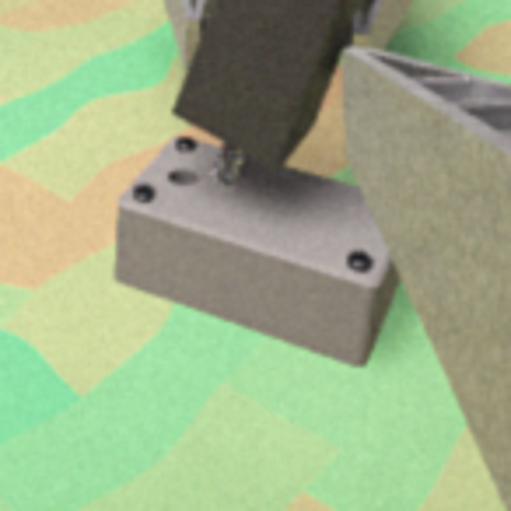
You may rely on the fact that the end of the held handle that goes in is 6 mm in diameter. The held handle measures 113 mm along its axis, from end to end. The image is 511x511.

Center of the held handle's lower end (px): (222, 177)
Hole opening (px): (183, 177)
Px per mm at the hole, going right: 4.1
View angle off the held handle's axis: 56 degrees
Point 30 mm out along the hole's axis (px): (190, 69)
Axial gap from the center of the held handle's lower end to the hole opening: 2.2 mm
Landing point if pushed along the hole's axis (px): (221, 185)

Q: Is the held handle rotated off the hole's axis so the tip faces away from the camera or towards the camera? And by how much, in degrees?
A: Away, 2 degrees

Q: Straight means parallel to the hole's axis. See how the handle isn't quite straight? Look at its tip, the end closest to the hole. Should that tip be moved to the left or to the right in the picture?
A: Right

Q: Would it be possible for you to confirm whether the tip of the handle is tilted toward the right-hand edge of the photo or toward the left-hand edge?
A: It is tilted toward the left-hand edge.
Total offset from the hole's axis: 9.7 mm
